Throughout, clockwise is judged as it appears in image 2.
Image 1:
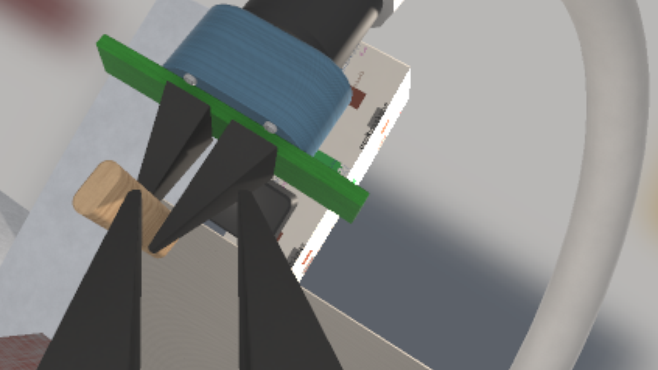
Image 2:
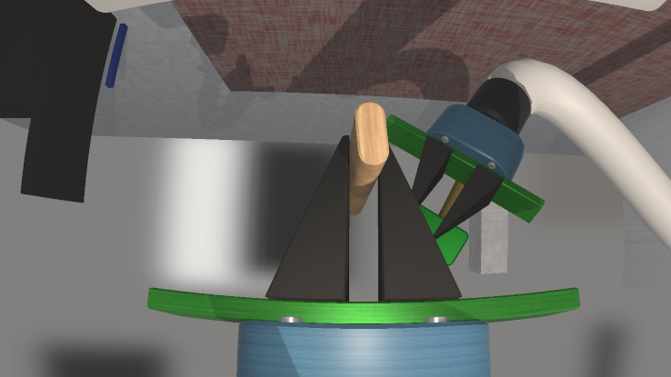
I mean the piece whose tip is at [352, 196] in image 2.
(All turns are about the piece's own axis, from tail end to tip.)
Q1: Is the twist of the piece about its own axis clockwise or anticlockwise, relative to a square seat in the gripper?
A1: anticlockwise
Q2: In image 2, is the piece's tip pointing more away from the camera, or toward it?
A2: away
